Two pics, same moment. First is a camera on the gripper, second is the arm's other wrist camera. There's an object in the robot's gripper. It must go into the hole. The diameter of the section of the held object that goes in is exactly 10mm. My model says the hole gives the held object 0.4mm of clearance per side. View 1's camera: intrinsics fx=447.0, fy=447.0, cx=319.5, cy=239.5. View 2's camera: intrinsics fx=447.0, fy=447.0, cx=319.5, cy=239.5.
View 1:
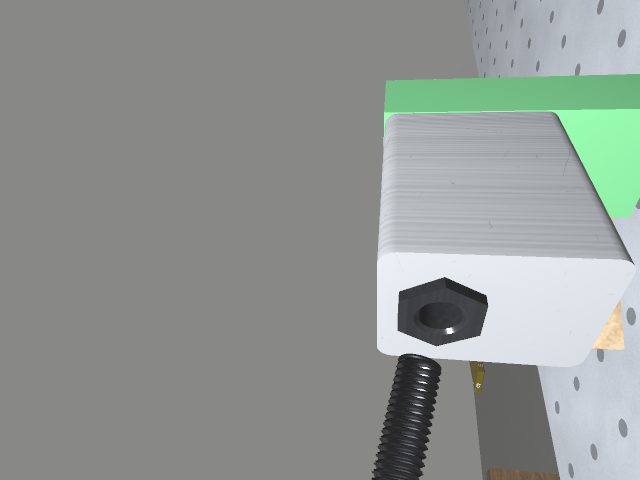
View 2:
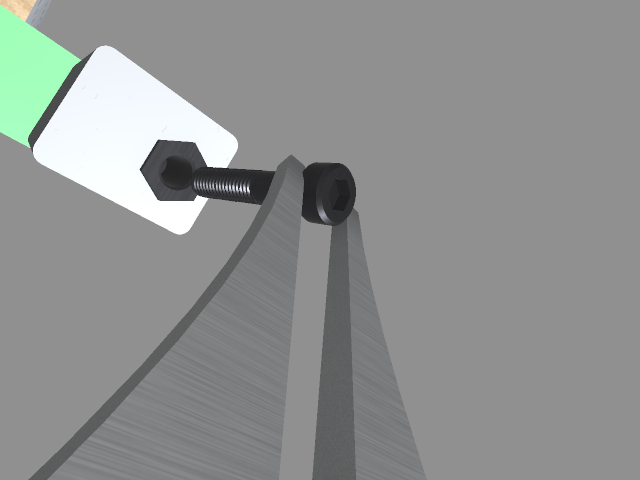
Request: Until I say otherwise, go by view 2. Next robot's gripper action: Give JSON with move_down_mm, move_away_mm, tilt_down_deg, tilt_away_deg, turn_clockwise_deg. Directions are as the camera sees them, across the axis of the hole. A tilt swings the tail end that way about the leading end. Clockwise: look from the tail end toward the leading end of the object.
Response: {"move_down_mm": -0.2, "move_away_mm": -5.2, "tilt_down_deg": 9, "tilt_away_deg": -14, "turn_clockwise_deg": 0}
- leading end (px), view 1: (419, 362)
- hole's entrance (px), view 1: (440, 319)
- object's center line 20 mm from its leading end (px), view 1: (400, 455)
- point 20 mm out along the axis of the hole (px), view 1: (446, 396)
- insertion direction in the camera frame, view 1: [0.13, -0.68, 0.72]
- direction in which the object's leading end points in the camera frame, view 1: [0.31, -0.80, 0.52]
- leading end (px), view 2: (203, 182)
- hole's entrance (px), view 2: (177, 171)
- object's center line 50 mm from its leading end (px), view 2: (319, 193)
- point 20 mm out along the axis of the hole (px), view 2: (196, 178)
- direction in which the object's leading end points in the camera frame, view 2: [-0.76, -0.14, 0.64]
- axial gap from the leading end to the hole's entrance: 11.8 mm
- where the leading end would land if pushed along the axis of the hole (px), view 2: (191, 177)
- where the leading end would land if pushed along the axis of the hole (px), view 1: (418, 319)
